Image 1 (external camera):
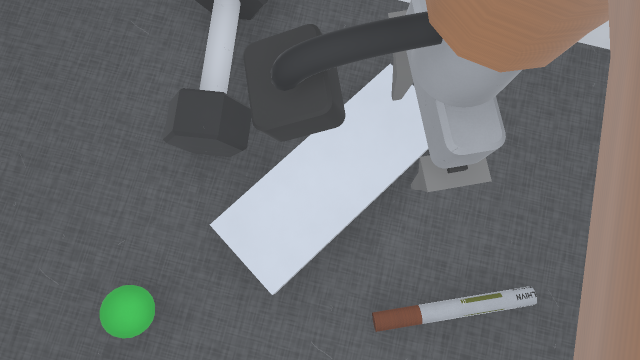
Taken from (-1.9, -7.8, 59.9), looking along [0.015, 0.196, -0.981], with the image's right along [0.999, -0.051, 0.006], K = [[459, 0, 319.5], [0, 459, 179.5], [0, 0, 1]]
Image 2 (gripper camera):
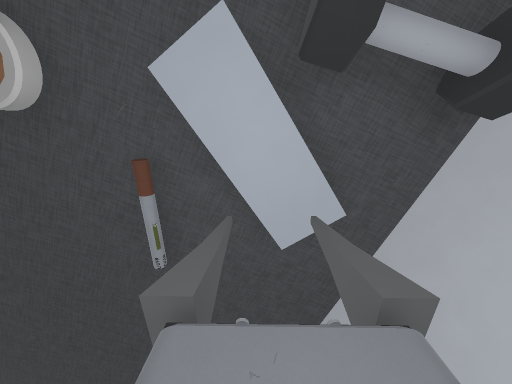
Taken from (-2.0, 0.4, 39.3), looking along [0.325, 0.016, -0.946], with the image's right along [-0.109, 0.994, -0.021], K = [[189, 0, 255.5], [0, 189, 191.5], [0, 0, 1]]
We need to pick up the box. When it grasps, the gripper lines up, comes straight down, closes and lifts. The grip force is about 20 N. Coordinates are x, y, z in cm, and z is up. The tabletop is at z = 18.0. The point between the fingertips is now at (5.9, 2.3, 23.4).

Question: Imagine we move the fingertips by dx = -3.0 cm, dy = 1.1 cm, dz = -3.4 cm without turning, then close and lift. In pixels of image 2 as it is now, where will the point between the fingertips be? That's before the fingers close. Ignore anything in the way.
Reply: (284, 180)

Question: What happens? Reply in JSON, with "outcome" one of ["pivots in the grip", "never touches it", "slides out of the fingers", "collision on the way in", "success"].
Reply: {"outcome": "collision on the way in"}
